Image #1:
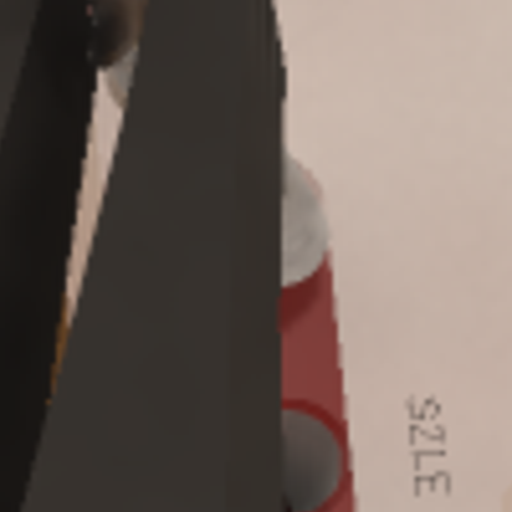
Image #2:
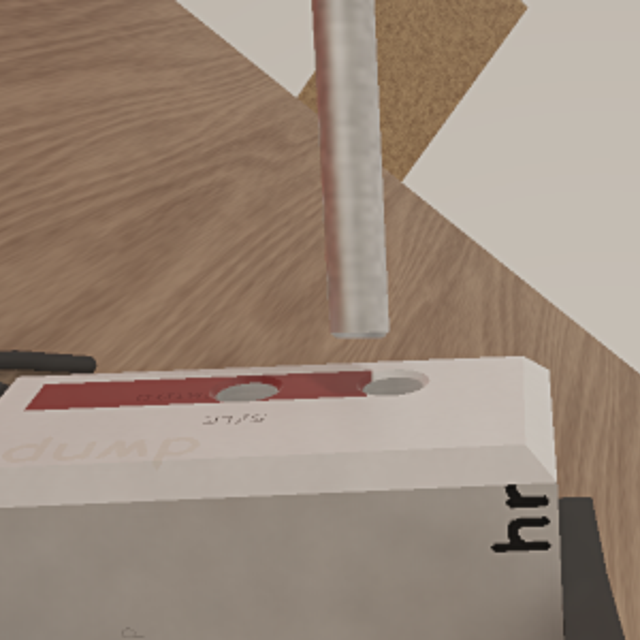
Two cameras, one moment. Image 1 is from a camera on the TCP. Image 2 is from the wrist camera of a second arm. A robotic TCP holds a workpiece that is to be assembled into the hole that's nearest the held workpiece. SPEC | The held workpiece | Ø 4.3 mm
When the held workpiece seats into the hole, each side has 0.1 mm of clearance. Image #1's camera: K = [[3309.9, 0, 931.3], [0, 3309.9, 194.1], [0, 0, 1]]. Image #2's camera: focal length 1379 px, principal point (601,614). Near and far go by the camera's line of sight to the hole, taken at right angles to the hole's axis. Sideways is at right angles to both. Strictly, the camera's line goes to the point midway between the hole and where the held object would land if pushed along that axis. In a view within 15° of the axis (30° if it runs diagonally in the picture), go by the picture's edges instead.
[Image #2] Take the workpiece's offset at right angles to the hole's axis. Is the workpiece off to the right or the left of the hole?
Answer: It's off to the left.
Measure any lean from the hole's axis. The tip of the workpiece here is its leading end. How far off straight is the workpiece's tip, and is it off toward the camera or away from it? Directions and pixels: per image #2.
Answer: 17°, toward the camera
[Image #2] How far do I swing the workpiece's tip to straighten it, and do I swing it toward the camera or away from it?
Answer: 17°, away from the camera
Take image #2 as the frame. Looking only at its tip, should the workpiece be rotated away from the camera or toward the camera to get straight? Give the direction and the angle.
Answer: Away from the camera, 17°
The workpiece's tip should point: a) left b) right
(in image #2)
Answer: b
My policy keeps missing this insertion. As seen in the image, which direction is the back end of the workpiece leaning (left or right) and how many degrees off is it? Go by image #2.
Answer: Right, 4 degrees
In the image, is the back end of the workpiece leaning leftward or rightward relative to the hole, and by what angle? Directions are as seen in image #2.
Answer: Rightward, 4°
